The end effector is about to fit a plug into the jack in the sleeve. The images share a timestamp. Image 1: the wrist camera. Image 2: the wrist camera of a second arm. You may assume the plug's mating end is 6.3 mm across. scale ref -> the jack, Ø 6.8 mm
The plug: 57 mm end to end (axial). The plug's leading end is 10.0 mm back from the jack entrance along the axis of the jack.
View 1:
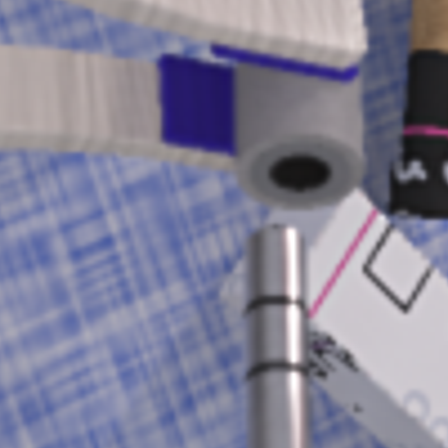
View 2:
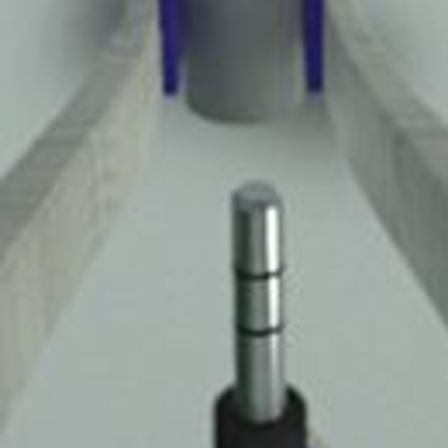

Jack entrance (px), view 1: (300, 173)
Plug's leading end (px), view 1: (274, 237)
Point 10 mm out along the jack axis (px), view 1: (302, 250)
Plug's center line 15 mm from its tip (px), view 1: (277, 363)
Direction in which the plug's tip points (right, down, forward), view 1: [-0.03, -0.88, 0.48]
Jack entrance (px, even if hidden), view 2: (243, 97)
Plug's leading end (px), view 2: (256, 189)
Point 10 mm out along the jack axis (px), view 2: (244, 173)
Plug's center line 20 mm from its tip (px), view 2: (258, 338)
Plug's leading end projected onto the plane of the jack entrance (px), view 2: (255, 111)
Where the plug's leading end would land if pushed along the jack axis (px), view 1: (272, 158)
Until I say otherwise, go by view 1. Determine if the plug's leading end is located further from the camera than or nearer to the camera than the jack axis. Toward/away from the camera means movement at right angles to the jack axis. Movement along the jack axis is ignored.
Nearer
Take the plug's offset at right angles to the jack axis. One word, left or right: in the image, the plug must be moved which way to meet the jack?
right
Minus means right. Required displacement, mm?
-2.9 mm
